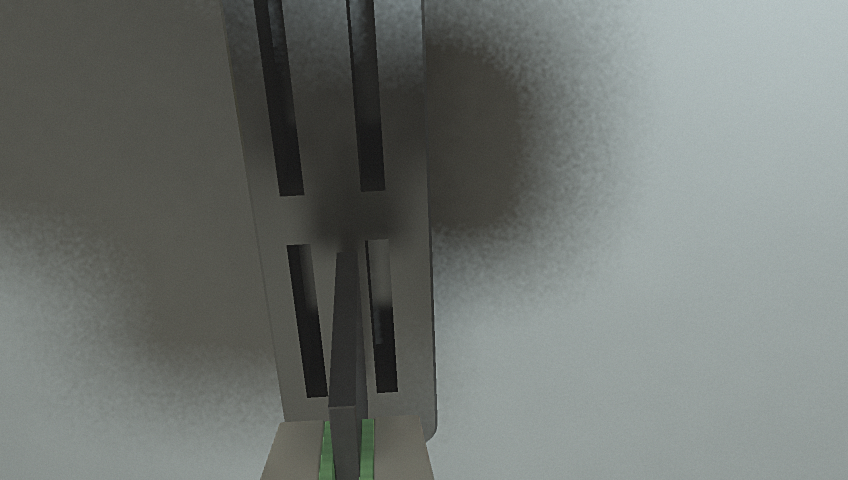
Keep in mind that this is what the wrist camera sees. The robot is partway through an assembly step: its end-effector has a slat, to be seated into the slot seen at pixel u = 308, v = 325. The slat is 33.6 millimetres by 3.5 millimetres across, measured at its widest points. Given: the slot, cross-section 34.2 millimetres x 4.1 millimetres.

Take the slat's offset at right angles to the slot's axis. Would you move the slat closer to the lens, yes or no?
No
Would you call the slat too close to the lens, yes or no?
Yes
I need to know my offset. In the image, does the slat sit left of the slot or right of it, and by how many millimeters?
Right of it, 8.1 mm
